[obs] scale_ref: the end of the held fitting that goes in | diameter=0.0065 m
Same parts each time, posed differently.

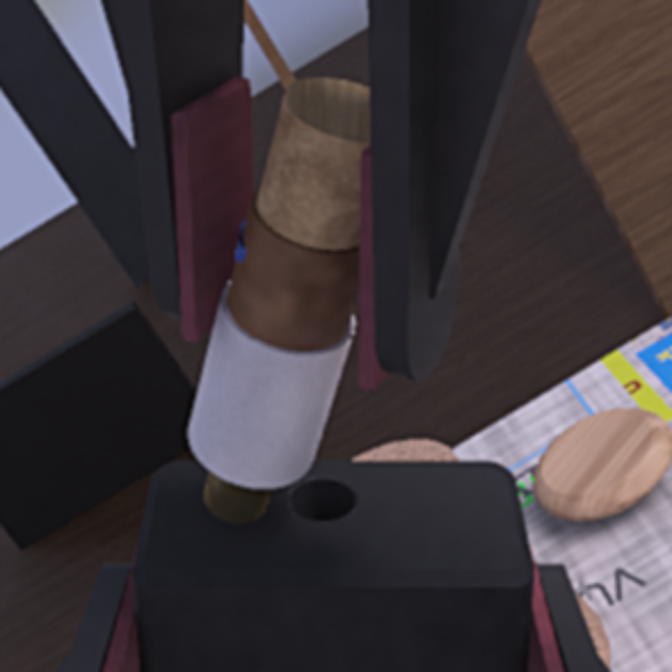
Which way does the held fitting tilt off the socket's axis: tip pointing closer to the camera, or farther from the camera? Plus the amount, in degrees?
8° farther
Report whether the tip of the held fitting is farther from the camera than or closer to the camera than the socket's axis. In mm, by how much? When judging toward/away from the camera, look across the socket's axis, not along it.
1.2 mm closer
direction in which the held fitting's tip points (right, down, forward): [-0.24, 0.84, 0.49]
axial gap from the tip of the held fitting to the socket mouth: 1.0 mm

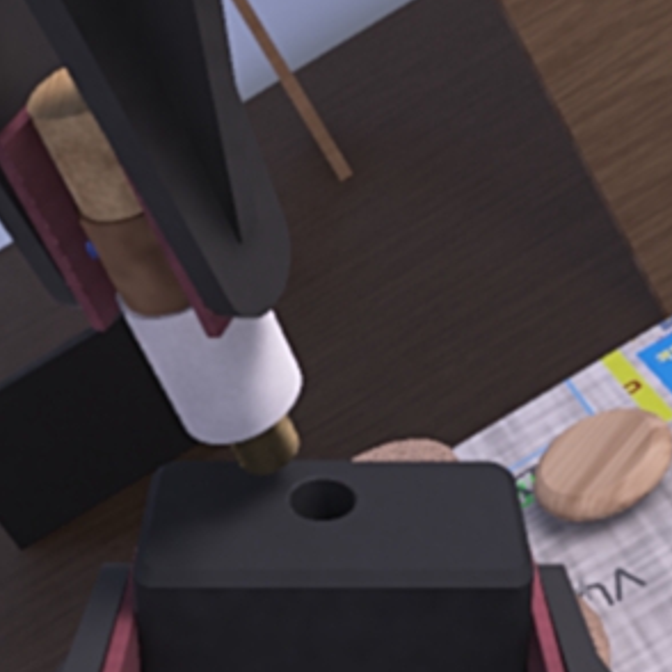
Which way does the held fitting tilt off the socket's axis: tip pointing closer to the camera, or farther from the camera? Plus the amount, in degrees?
10° farther
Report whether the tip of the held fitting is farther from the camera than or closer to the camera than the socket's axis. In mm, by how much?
3.2 mm farther
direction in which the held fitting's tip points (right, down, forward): [0.32, 0.80, 0.51]
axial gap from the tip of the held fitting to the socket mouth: 3.6 mm

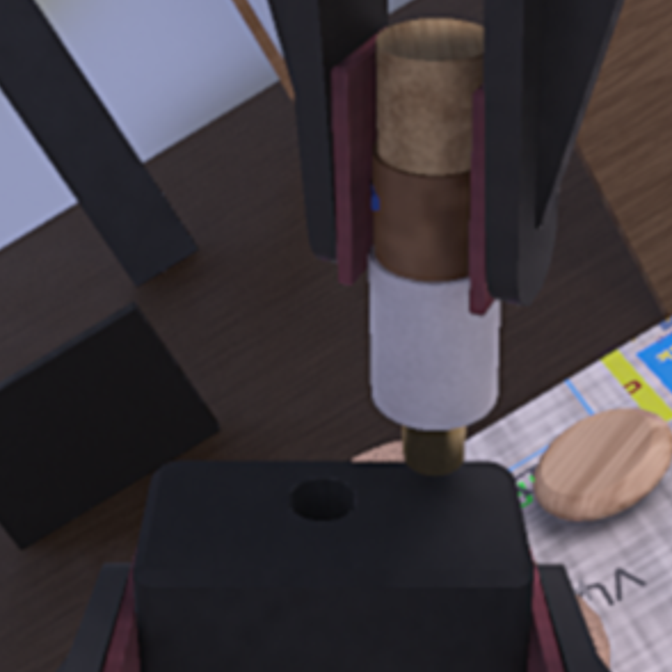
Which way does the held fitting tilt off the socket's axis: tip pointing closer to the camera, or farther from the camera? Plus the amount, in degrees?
3° farther
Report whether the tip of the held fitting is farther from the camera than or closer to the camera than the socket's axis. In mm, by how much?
3.6 mm farther
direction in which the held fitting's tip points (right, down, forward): [0.03, 0.90, 0.43]
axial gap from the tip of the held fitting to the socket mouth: 2.9 mm

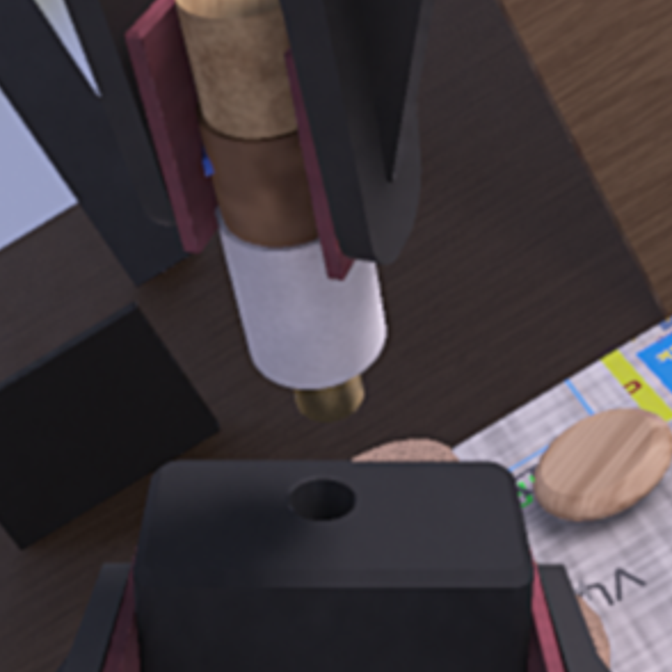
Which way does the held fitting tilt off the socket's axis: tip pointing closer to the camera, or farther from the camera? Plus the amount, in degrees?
15° farther
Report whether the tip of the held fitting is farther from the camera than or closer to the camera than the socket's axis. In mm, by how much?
3.2 mm closer
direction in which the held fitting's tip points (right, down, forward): [0.14, 0.79, 0.60]
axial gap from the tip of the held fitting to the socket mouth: 14.2 mm

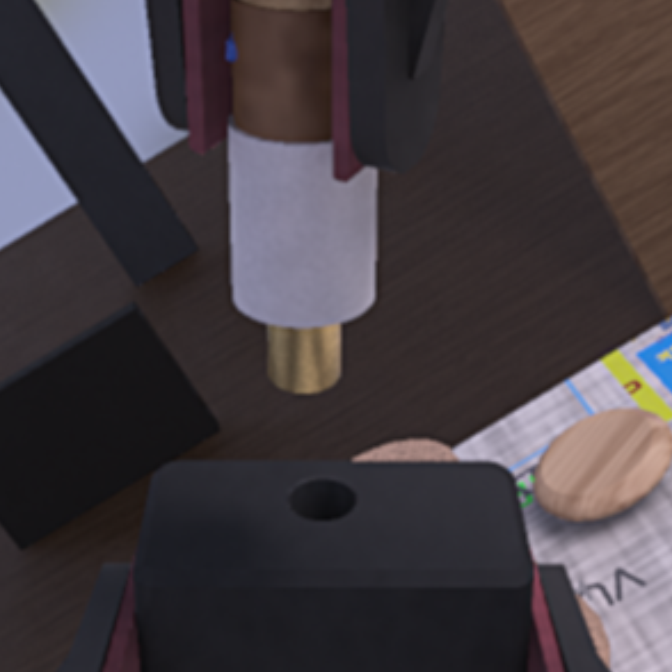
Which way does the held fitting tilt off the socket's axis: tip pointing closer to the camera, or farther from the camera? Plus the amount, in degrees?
2° closer
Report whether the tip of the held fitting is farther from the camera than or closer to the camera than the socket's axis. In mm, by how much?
8.2 mm closer
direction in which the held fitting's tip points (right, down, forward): [0.00, 0.93, 0.36]
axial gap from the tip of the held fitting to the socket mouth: 19.9 mm

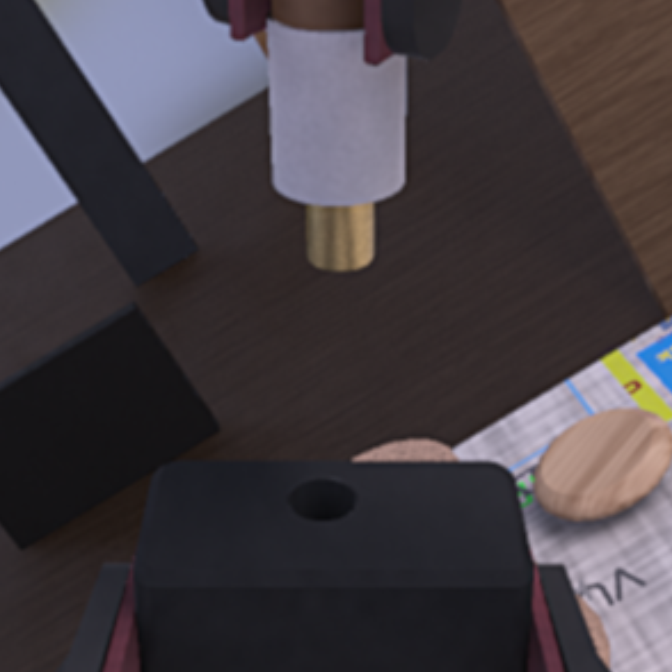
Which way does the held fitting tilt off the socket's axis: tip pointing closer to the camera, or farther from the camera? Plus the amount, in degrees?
1° closer
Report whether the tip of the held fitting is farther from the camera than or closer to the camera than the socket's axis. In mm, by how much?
4.0 mm farther
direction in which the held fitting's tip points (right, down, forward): [0.02, 0.93, 0.37]
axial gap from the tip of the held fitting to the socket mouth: 25.7 mm

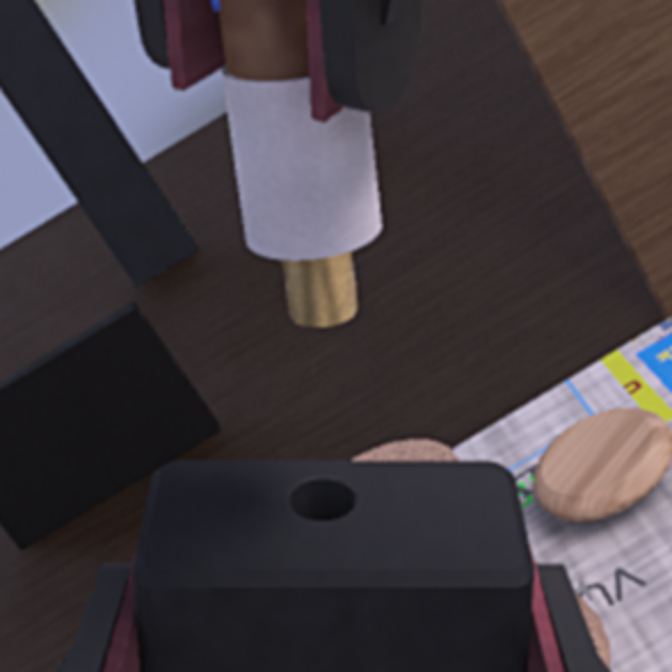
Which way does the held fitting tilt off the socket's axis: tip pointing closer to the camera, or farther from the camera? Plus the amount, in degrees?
3° closer
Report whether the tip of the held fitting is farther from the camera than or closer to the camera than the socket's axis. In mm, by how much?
1.6 mm closer
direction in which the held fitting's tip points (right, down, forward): [0.11, 0.94, 0.33]
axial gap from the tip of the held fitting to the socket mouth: 22.7 mm
